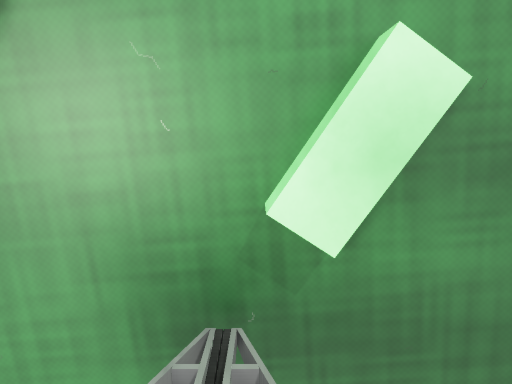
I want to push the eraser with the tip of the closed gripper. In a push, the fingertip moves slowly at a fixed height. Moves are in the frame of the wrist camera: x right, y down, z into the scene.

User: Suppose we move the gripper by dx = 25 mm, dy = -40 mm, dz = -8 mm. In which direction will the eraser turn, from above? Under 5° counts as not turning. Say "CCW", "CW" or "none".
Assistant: none

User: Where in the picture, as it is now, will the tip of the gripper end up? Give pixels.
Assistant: (311, 203)
